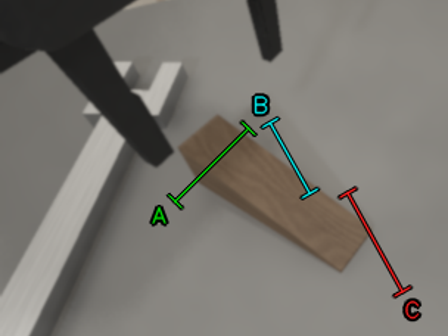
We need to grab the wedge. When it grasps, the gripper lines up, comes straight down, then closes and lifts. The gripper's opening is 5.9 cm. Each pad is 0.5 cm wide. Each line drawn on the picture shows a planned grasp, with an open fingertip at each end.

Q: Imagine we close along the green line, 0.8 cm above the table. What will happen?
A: It's held firmly, and lifts cleanly.
